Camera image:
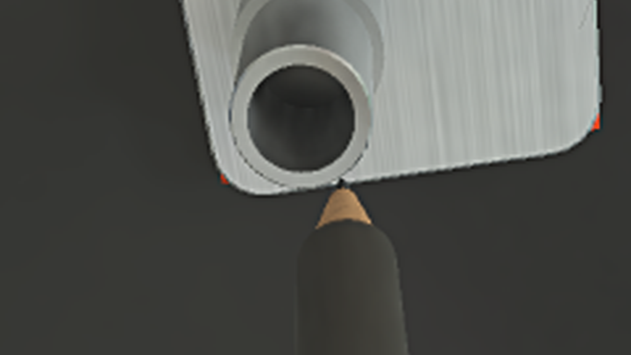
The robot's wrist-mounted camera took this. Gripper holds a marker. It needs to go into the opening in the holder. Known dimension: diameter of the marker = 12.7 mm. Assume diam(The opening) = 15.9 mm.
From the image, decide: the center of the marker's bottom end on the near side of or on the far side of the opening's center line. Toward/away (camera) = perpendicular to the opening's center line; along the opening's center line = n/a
far side
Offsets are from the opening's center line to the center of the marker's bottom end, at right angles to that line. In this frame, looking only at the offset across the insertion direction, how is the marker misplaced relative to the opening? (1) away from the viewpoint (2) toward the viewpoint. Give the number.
1
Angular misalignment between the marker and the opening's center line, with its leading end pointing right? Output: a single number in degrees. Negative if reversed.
-1.8
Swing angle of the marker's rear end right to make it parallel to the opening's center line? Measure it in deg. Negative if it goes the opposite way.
-1.8
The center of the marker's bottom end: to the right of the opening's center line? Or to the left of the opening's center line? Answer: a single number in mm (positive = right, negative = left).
6.4
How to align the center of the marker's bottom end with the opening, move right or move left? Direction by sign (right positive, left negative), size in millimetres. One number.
-6.4
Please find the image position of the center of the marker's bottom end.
[341, 182]
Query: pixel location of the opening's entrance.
[301, 119]
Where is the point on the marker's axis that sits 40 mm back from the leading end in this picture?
[349, 306]
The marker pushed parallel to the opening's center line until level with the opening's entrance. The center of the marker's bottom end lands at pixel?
[342, 153]
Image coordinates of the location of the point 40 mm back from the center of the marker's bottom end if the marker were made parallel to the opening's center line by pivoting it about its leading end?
[338, 305]
